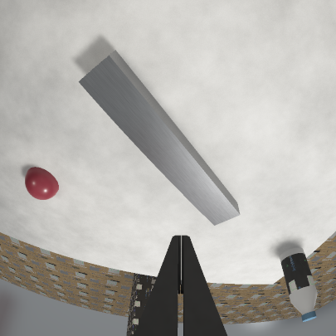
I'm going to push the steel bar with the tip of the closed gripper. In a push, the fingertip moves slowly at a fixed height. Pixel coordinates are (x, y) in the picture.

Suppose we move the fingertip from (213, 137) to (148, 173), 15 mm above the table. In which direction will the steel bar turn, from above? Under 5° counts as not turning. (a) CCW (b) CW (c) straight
b
